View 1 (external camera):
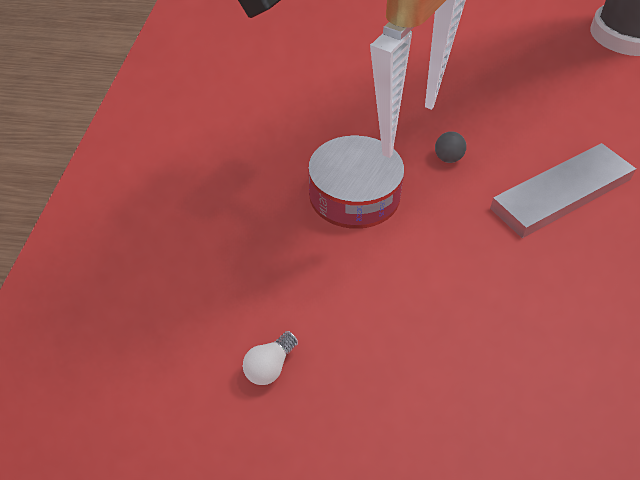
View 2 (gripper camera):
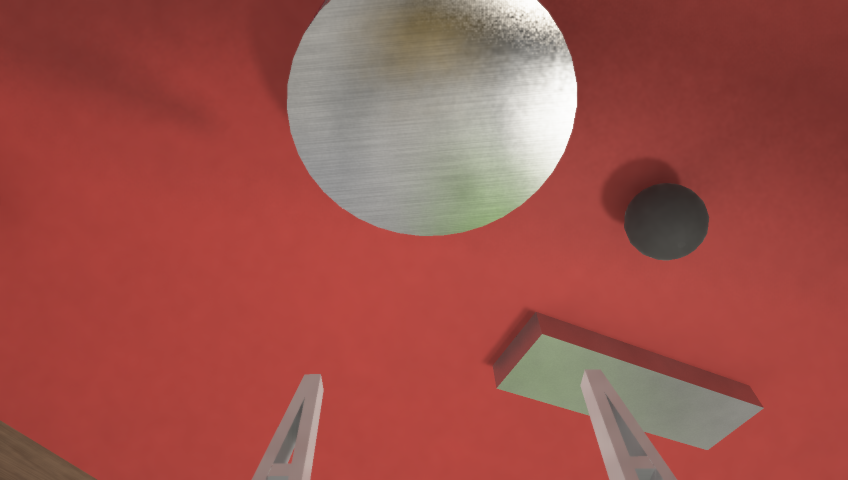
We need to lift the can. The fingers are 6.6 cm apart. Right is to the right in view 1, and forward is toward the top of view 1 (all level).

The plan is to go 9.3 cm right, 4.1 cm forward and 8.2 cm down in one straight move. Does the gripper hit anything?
No.
